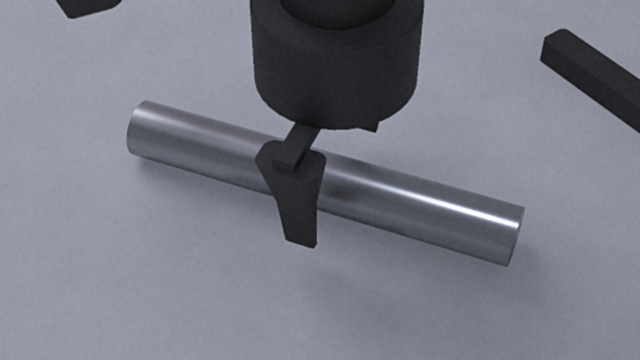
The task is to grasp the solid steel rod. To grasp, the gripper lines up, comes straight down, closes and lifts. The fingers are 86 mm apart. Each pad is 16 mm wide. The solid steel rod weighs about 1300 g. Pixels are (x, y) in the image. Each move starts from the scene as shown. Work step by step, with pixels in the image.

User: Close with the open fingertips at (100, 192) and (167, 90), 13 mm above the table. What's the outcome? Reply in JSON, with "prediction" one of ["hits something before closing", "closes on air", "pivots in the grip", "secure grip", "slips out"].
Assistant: Way in: clear.
The fingers overlap it by 19 mm from their tips.
Width at the pads: 31 mm
Once gripped, the pads press on it head-on.
Weight: about 1300 g
Center of mass: (318, 179), 106 mm horizontally from the middle of where it's gripped
That's more twist than the pads can resist.
Answer: {"prediction": "pivots in the grip"}

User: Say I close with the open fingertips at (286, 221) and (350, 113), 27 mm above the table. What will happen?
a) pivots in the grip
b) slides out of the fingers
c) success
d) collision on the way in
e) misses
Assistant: Way in: clear.
The fingers overlap it by 5 mm from their tips.
They meet a corner or a slope.
That's too steep for friction to hold.
Answer: b

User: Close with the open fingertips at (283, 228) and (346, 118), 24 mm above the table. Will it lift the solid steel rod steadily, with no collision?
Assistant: Way in: clear.
The fingers overlap it by 7 mm from their tips.
They meet a corner or a slope.
That's too steep for friction to hold.
Answer: No

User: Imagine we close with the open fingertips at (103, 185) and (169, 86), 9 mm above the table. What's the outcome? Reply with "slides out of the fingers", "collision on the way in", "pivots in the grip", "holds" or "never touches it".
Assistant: Way in: clear.
The fingers overlap it by 23 mm from their tips.
Width at the pads: 31 mm
Once gripped, the pads press on it head-on.
Weight: about 1300 g
Center of mass: (318, 179), 107 mm horizontally from the middle of where it's gripped
That's more twist than the pads can resist.
Answer: pivots in the grip

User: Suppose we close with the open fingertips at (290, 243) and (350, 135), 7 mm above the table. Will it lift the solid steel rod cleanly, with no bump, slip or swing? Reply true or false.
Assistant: Way in: clear.
The fingers overlap it by 25 mm from their tips.
Width at the pads: 31 mm
Once gripped, the pads press on it head-on.
Weight: about 1300 g
Center of mass: (318, 179), 1 mm horizontally from the middle of where it's gripped
The pads can hold that.
Answer: true
